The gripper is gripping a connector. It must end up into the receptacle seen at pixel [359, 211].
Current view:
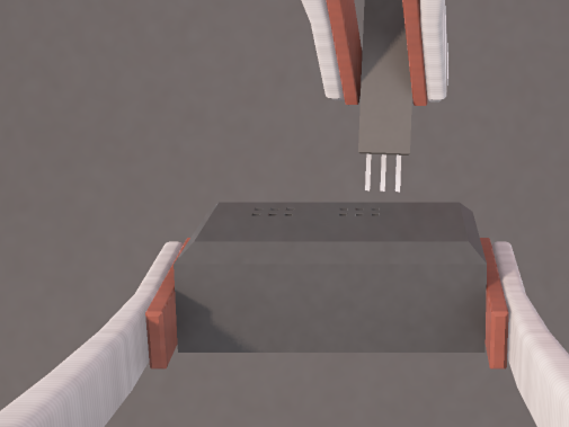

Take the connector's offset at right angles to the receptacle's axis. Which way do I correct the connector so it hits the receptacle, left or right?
left

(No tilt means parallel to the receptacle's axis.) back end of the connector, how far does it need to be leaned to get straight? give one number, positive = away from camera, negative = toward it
-14.1°

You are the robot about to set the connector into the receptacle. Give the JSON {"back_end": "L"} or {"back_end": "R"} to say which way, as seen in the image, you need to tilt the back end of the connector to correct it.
{"back_end": "L"}

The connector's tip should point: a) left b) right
b

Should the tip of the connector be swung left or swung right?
It should be swung right.

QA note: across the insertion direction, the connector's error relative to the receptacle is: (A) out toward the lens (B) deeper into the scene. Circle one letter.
B

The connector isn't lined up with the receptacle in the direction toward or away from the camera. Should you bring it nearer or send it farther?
Nearer

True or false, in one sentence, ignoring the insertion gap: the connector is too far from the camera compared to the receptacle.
True, it is too far from the camera.
